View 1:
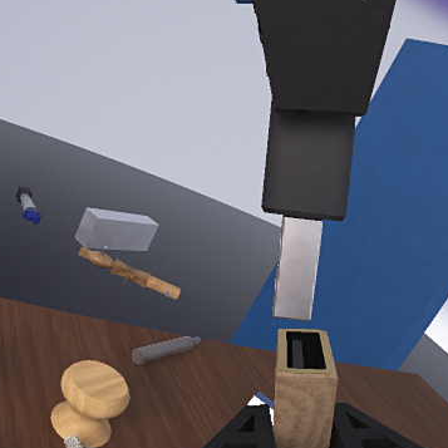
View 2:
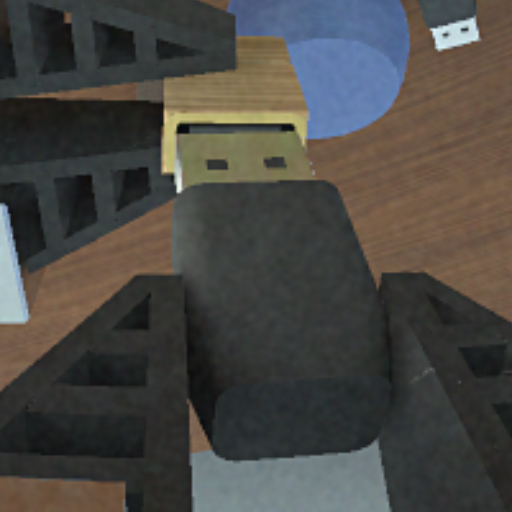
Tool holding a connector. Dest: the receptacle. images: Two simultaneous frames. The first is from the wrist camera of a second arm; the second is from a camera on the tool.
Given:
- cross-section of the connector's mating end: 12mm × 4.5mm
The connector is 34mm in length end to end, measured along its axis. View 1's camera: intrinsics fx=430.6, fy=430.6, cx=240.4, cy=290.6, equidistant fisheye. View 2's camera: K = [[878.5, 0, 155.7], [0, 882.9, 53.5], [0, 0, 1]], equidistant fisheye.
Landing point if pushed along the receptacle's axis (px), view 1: [288, 349]
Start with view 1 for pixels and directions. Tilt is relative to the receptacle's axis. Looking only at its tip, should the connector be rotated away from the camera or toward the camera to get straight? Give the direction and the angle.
Away from the camera, 4°
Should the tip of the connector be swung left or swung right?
It should be swung right.
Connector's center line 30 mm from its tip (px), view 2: [291, 378]
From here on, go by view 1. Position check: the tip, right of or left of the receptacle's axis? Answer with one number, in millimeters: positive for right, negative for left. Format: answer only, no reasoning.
-2.2
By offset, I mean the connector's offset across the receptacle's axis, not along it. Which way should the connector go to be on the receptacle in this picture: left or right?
right
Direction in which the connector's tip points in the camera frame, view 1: [-0.09, 0.97, 0.22]
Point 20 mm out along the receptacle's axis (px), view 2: [251, 252]
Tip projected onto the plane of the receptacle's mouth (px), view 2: [232, 124]
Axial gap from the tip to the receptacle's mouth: 6.0 mm
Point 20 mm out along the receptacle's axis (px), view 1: [312, 199]
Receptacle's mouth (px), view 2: [235, 144]
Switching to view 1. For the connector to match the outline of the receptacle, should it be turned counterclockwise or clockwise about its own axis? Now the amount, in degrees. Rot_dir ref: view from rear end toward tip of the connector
0°
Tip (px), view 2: [236, 151]
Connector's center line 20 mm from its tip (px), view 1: [307, 151]
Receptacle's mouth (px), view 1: [304, 348]
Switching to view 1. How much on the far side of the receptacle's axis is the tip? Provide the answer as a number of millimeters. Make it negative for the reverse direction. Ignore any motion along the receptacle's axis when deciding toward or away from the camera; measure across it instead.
-0.5
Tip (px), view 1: [290, 307]
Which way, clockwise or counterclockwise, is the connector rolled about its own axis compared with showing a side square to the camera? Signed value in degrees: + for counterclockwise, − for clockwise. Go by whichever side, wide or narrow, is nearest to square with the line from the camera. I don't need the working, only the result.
3
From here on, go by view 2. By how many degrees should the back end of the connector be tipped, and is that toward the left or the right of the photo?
3°, toward the left.
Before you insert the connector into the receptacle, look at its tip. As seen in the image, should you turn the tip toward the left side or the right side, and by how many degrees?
The right side, 3 degrees
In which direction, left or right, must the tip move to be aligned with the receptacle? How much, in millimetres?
0.0 mm
